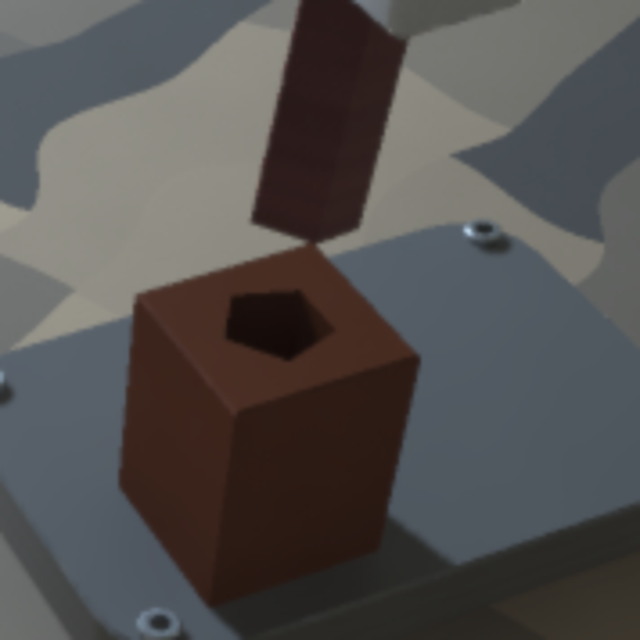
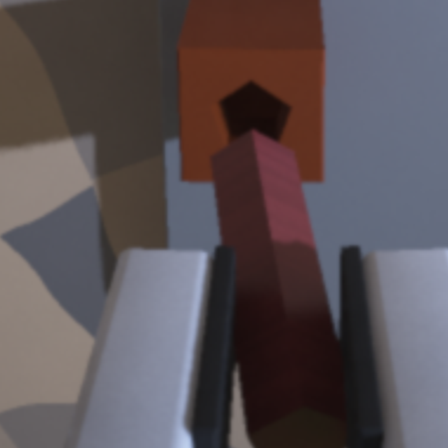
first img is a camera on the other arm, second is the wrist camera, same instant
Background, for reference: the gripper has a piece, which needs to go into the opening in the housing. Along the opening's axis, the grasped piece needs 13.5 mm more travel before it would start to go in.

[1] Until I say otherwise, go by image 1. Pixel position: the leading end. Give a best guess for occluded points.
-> [300, 217]
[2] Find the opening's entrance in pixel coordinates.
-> [276, 322]
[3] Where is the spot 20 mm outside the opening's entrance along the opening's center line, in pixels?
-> [298, 172]
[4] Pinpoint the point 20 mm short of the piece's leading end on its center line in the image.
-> [343, 36]
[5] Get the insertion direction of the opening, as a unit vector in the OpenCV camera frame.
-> [0.01, 0.69, 0.72]
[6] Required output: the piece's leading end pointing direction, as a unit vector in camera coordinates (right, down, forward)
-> [-0.11, 0.81, 0.57]
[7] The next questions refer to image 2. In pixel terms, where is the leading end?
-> [252, 164]
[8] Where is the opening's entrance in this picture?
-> [251, 118]
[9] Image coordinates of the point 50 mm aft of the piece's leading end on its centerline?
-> [299, 426]
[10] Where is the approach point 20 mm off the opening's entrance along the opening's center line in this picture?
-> [247, 176]
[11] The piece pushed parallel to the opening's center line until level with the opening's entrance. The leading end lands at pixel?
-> [254, 127]
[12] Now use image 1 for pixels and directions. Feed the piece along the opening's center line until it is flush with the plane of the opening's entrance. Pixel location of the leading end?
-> [284, 316]
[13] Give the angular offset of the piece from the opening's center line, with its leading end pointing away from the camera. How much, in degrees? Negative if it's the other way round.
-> -12
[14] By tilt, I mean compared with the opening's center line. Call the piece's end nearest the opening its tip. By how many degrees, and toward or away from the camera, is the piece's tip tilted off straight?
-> 12 degrees, toward the camera.
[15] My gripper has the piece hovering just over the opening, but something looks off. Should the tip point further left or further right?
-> Further right.
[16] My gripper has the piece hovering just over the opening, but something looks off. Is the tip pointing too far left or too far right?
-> Too far left.
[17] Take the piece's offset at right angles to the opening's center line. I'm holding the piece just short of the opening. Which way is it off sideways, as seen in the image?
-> Right.
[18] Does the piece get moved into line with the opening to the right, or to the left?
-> left
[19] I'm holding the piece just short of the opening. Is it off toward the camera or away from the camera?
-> It's off away from the camera.
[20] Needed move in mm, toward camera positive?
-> 1.2 mm
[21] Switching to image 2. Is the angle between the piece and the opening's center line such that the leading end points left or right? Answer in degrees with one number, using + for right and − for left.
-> -8
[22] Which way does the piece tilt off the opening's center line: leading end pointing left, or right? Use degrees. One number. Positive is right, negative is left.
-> -8
